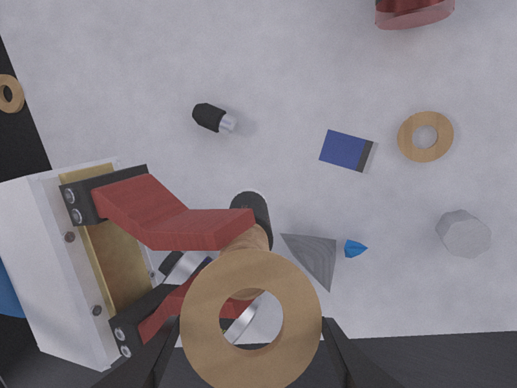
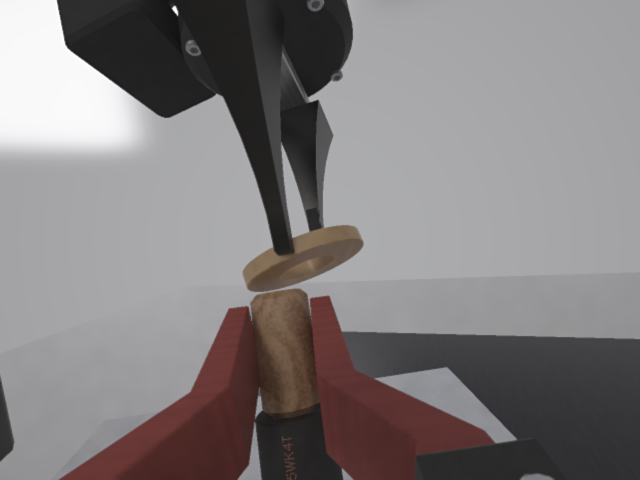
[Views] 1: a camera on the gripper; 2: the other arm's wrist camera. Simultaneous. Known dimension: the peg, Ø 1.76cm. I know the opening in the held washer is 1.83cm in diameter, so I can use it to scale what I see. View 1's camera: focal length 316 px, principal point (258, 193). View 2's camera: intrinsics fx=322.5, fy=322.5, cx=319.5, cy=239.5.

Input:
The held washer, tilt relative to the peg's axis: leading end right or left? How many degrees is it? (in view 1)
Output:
left, 3°
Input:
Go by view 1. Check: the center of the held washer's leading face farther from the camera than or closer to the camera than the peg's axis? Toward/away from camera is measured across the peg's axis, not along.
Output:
farther
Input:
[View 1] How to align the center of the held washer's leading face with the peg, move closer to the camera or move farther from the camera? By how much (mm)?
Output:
closer, 9.5 mm
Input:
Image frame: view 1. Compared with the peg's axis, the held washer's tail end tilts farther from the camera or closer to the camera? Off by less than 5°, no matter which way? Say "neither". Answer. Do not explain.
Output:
closer
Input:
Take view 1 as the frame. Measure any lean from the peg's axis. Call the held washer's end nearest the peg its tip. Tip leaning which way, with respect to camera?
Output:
Away from the camera.
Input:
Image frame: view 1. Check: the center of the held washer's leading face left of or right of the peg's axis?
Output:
right
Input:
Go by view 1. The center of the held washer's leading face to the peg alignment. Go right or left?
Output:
left
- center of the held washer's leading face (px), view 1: (251, 316)
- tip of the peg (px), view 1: (243, 276)
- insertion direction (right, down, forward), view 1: [-0.01, -0.16, 0.99]
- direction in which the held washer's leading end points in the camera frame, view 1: [-0.07, 0.08, 0.99]
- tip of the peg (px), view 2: (278, 291)
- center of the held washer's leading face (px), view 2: (307, 268)
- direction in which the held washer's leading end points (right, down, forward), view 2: [0.37, 0.89, -0.28]
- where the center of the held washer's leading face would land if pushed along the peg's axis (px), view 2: (310, 286)
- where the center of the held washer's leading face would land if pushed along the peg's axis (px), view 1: (251, 306)
